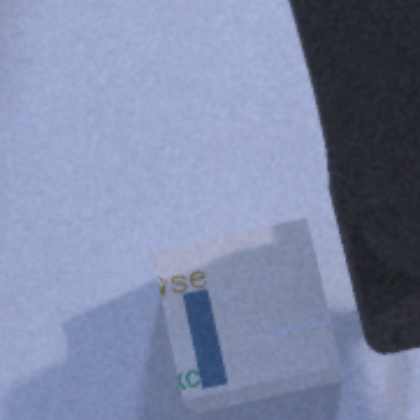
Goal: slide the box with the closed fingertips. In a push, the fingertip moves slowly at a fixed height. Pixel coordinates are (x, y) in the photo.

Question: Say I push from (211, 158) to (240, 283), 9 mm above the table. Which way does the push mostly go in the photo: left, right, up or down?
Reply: down

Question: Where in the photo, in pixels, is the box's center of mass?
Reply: (249, 317)

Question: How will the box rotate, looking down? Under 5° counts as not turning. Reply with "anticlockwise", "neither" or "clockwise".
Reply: neither
